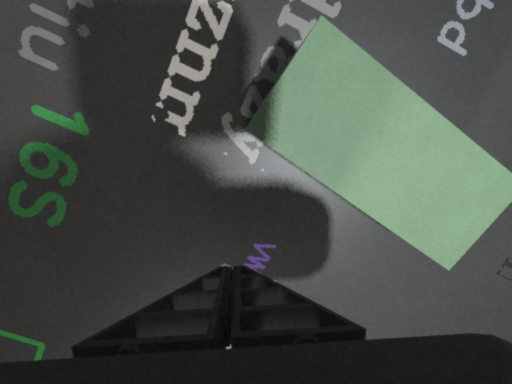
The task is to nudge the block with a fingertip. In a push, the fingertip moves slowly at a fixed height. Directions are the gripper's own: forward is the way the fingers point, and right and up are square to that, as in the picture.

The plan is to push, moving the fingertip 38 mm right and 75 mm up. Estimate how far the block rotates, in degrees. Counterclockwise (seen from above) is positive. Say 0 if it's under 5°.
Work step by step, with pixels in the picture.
The push goes from (232, 279) to (339, 66).
In the picture, it goes mostly up.
The center of mass is at (368, 153). Projected to the push's height, it's at (378, 155).
The push's line passes left of the center of mass.
Pushing up, left of the center of mass, turns it clockwise.
Answer: -46
